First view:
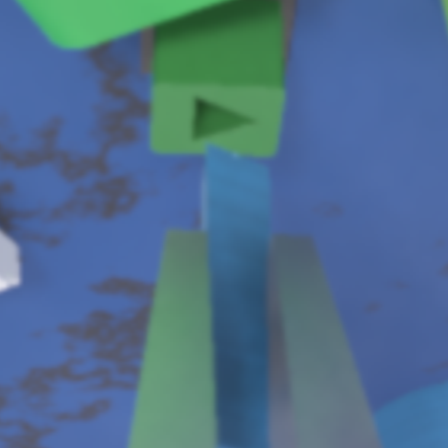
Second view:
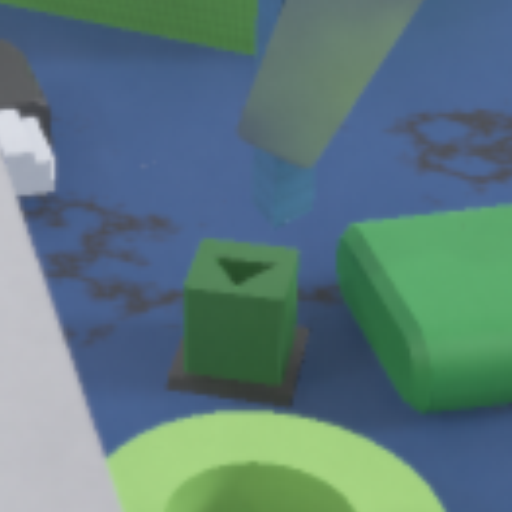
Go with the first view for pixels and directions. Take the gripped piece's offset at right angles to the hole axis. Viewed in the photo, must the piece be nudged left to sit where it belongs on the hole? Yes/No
Yes
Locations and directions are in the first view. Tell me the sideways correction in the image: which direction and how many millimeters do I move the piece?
Left, 1.2 mm
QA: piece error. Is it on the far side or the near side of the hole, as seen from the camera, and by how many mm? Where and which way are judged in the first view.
Near side, 5.1 mm
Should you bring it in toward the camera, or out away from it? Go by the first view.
Out away from it
